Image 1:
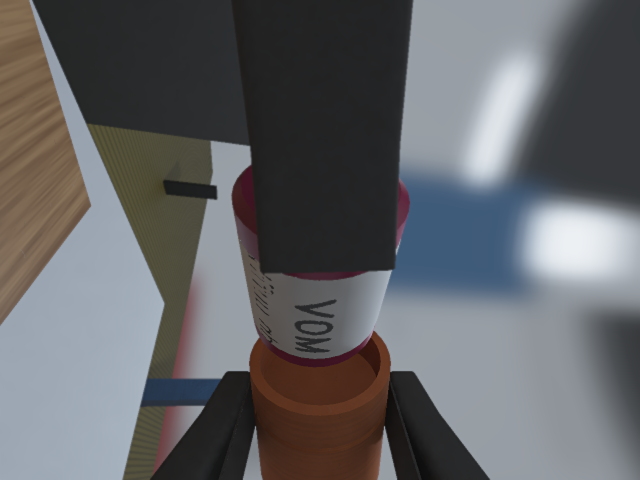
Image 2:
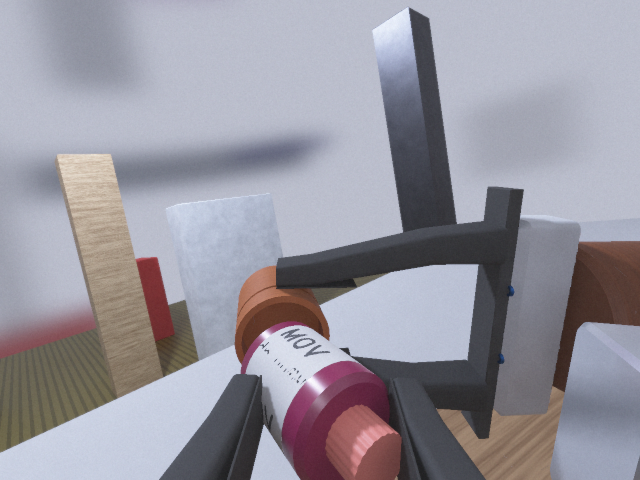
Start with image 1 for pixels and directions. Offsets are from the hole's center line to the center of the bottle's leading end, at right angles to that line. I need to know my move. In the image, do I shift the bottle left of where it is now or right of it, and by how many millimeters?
Right of it, 1.4 mm

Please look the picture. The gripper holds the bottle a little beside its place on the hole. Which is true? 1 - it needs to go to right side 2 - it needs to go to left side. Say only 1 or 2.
1

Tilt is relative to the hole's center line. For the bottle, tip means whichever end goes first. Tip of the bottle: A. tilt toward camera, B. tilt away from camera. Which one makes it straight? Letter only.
A

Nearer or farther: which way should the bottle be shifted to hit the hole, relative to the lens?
Nearer

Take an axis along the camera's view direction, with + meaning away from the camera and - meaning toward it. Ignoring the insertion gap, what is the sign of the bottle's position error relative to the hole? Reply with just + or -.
+

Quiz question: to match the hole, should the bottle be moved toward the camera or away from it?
Toward it

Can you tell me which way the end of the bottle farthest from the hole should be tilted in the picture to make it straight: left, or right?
Left

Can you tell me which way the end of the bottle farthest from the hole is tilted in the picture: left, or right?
Right

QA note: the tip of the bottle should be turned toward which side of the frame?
Right
